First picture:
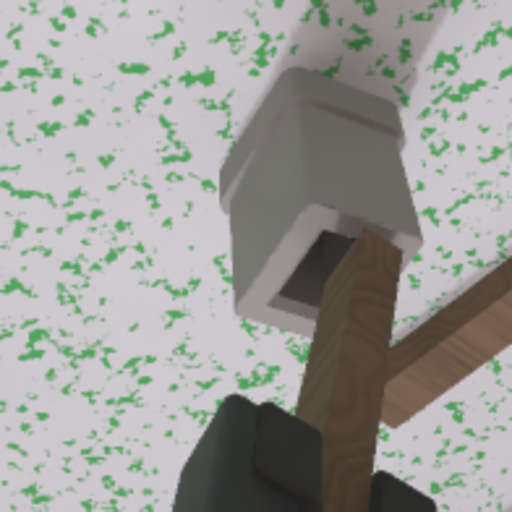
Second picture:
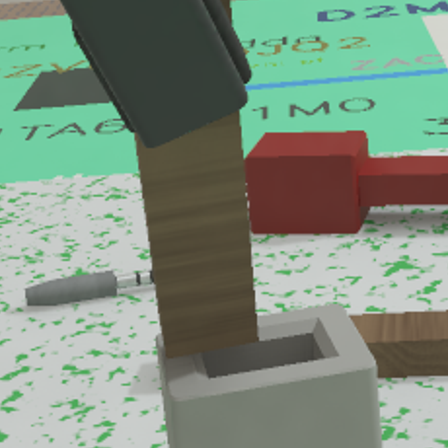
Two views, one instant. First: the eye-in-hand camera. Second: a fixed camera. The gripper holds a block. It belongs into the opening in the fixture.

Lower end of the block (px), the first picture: (364, 265)
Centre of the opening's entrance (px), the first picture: (328, 278)
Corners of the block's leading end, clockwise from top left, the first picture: (364, 226), (403, 249), (363, 303), (326, 281)
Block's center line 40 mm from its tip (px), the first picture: (332, 430)
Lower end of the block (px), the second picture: (208, 333)
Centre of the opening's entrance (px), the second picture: (261, 347)
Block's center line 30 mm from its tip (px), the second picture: (192, 186)
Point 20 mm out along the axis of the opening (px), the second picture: (249, 231)
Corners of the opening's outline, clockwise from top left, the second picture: (198, 341), (311, 323), (326, 353), (208, 373)
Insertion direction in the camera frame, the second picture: [0.08, 0.96, 0.26]
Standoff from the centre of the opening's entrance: 2.5 mm
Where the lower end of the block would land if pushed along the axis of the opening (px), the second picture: (210, 347)
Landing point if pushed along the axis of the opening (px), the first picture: (362, 255)
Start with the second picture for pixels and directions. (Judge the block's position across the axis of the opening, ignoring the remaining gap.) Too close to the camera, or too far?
Too far.
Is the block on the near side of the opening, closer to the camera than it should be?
No
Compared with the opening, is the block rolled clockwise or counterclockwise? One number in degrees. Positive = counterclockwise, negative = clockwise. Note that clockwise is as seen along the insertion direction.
0
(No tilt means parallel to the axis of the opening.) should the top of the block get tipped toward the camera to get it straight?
no
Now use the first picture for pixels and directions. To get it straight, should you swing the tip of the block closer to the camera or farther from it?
closer
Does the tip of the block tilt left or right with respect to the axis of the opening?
Right
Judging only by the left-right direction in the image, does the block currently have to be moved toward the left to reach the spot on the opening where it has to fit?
Yes
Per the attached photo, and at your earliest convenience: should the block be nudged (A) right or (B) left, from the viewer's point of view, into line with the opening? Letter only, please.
B
